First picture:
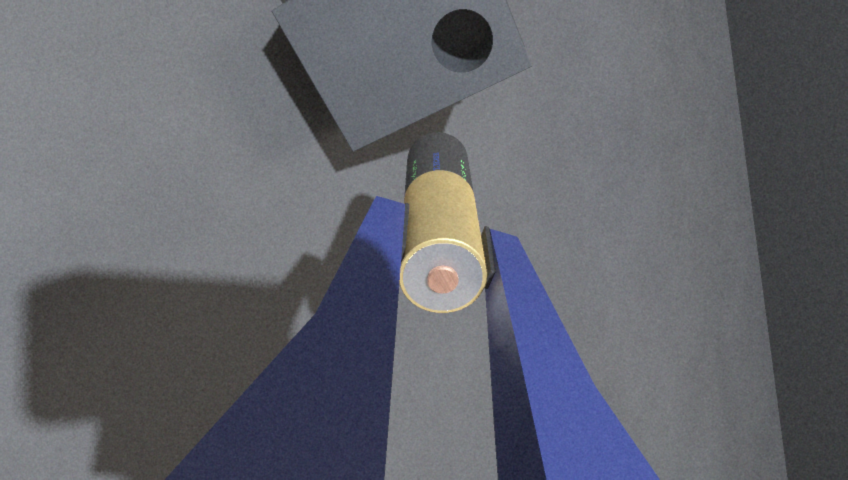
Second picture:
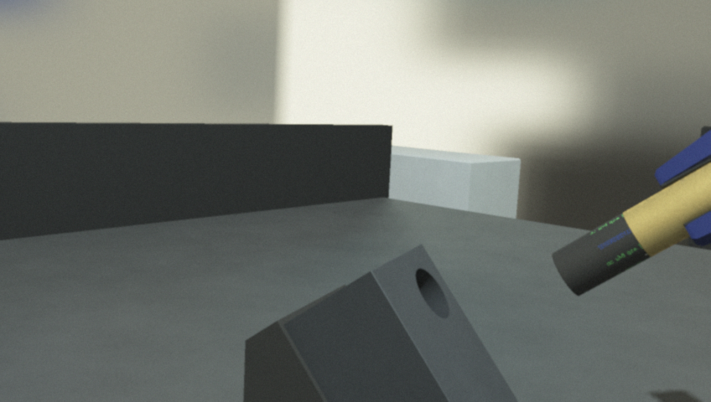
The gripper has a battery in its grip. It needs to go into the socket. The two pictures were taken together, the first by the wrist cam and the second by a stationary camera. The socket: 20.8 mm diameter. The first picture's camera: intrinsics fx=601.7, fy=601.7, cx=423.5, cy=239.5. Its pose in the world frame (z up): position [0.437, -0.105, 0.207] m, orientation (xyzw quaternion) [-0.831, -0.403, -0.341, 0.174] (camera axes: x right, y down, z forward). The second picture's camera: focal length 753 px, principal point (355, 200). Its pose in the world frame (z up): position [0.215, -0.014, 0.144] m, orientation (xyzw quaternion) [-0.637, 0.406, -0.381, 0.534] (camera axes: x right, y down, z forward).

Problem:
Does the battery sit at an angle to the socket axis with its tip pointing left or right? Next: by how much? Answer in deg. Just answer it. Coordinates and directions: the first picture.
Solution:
left, 1°
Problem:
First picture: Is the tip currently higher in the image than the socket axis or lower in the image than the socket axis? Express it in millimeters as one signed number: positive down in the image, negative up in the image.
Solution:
+27.0
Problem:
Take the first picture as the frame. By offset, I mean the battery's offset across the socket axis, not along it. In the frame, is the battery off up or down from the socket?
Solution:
down
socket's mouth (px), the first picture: (462, 41)
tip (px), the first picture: (437, 160)
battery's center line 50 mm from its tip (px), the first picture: (441, 242)
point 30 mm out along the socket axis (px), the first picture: (466, 61)
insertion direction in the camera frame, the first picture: [0.01, -0.48, 0.88]
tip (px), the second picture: (565, 274)
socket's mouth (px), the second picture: (432, 293)
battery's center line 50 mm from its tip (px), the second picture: (691, 204)
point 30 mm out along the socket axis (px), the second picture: (501, 253)
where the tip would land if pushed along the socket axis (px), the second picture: (473, 324)
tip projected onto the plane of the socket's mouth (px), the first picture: (436, 119)
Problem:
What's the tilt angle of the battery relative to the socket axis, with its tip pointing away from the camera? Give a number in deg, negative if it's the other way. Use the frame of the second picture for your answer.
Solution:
0
